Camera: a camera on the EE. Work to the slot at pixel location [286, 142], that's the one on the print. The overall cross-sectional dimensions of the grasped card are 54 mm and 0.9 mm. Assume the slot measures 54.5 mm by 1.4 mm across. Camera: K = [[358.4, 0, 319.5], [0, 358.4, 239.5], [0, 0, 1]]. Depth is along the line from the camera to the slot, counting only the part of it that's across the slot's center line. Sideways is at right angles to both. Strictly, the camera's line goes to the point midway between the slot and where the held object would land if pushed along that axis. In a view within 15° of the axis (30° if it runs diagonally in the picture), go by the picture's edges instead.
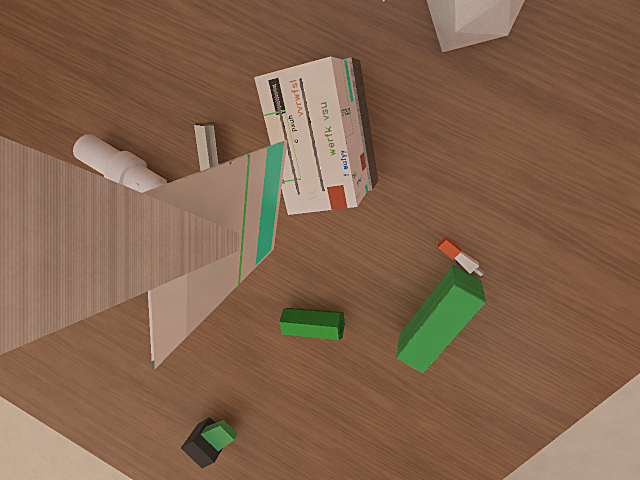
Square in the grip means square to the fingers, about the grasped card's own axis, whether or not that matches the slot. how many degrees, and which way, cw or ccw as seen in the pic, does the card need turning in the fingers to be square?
17° ccw
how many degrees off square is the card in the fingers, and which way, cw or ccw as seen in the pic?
17° cw
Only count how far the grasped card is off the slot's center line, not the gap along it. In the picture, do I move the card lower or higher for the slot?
Move it higher in the picture.
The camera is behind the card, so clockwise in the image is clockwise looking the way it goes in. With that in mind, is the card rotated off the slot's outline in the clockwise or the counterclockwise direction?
It's rotated off in the clockwise direction.
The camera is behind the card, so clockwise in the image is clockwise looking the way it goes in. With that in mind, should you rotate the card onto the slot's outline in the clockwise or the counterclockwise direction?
Rotate it in the counterclockwise direction.
